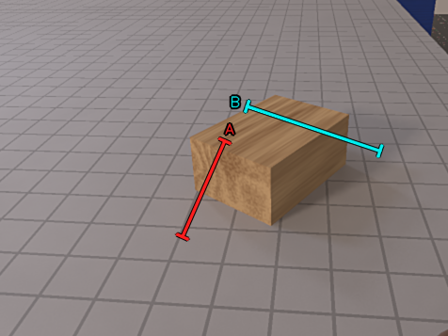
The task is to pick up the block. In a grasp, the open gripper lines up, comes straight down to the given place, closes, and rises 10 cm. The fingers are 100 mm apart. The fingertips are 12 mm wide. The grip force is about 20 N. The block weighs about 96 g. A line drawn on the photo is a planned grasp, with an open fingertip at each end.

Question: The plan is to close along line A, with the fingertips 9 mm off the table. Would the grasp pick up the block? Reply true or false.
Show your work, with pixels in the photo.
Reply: Open fingertips: (182, 236) and (224, 141)
Way in: clear.
The fingers overlap it by 26 mm from their tips.
They meet a corner or a slope.
That's too steep for friction to hold.
Answer: false
